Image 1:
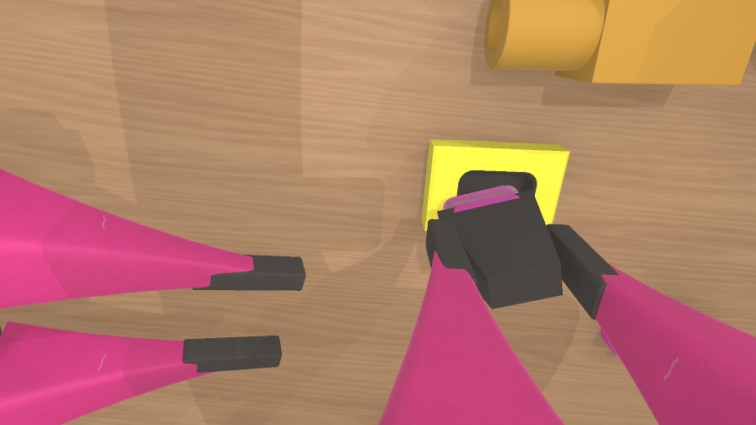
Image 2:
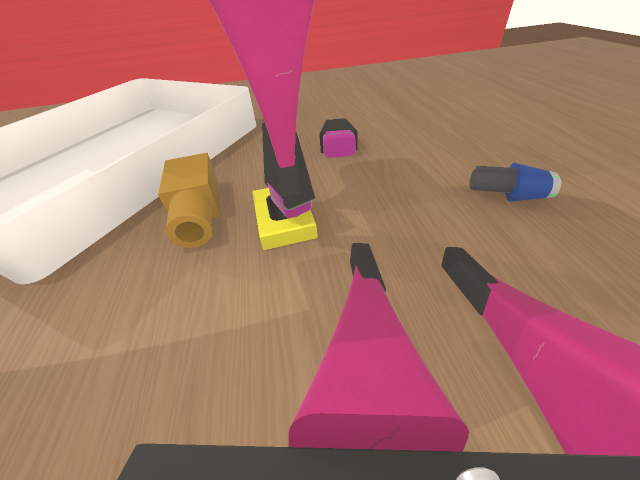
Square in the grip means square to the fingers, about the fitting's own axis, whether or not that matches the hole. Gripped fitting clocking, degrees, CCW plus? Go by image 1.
+17°

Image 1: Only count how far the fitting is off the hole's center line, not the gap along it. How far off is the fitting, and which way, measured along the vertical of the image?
4 mm toward the bottom

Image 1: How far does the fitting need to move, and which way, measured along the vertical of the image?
4 mm toward the top

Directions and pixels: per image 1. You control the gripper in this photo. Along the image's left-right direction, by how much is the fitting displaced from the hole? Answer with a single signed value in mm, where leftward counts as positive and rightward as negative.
+6 mm

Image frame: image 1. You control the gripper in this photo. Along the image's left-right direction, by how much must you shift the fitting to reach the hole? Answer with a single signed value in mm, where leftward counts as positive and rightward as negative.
-6 mm

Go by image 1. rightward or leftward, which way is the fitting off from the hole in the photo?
leftward

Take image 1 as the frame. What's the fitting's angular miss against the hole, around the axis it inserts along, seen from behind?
17 degrees counterclockwise

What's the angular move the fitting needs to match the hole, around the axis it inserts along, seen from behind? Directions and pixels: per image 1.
17 degrees clockwise

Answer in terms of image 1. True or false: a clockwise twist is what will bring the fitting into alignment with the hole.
True
